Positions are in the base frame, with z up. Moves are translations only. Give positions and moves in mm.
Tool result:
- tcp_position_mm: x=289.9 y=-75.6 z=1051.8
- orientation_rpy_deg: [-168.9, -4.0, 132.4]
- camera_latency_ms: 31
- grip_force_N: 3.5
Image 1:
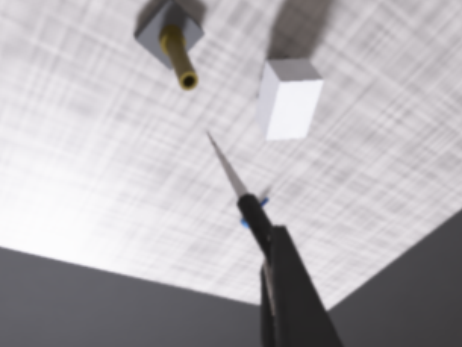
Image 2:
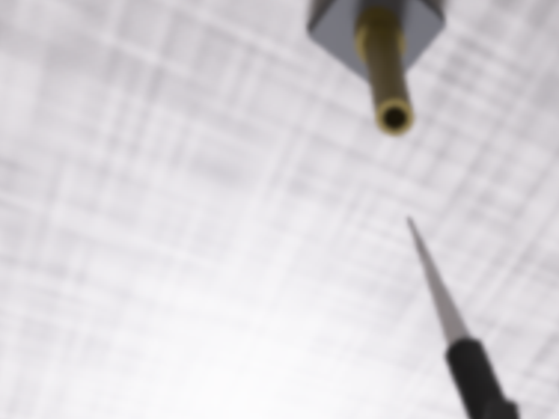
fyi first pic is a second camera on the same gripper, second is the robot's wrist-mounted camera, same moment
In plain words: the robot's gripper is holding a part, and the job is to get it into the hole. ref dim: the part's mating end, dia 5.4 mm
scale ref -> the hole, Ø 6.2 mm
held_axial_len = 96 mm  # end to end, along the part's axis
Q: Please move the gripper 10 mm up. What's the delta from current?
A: x=0.0 y=0.0 z=10.0

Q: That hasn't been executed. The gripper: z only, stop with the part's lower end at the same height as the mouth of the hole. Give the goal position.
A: x=289.9 y=-75.6 z=1010.8
